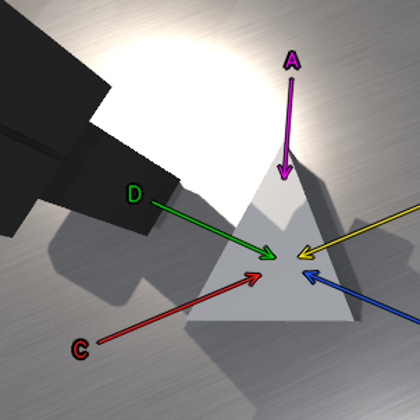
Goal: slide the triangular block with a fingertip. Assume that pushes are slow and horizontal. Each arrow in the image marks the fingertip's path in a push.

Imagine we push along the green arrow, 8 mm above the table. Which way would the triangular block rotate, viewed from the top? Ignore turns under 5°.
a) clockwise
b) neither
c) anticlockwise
b
